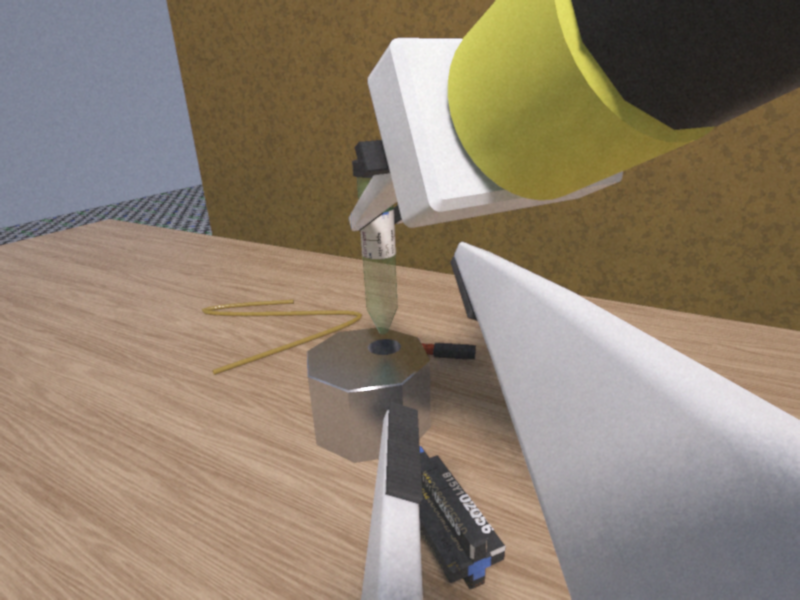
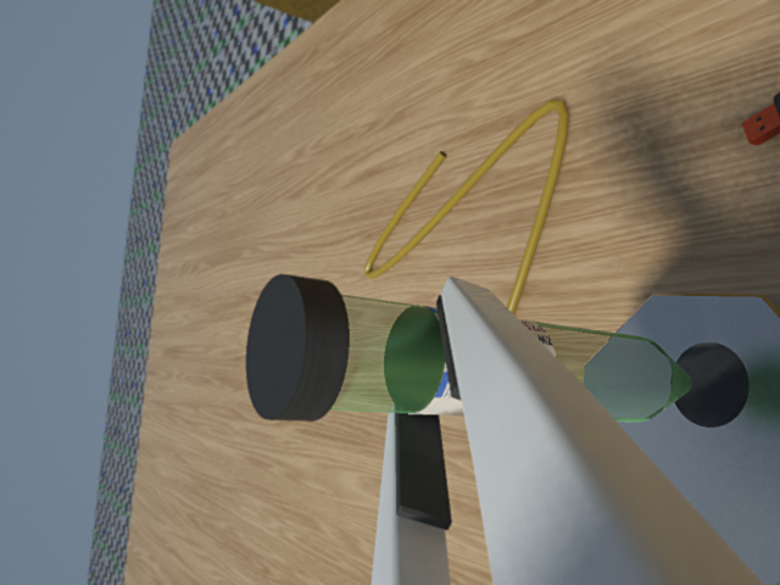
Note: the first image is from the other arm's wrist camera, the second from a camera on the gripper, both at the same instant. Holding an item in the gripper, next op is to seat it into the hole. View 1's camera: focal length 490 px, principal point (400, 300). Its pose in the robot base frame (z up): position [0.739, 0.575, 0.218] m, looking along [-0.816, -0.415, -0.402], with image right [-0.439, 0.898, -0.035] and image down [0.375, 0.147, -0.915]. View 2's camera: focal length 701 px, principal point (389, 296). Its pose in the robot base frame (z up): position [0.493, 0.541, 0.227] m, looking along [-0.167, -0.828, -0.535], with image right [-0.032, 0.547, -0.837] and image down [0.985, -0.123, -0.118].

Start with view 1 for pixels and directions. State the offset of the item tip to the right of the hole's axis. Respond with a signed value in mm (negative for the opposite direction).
0.0
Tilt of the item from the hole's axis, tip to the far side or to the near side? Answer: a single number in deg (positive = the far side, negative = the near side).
-0.4
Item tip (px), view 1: (383, 332)
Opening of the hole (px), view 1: (384, 346)
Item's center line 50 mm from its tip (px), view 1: (379, 262)
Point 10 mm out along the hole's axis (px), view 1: (383, 333)
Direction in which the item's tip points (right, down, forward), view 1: [0.04, 0.92, 0.40]
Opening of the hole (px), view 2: (707, 384)
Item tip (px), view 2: (682, 383)
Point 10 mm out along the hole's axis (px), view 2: (684, 382)
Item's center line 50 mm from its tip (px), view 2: (540, 370)
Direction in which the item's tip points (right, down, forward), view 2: [0.84, 0.12, 0.53]
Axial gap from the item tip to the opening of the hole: 11.0 mm
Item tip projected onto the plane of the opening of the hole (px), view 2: (708, 385)
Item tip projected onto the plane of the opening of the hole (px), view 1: (384, 347)
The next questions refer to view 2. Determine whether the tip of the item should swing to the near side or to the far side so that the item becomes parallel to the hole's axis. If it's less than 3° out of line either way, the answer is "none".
none
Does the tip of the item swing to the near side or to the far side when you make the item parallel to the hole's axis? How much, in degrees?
Far side, 0.4°
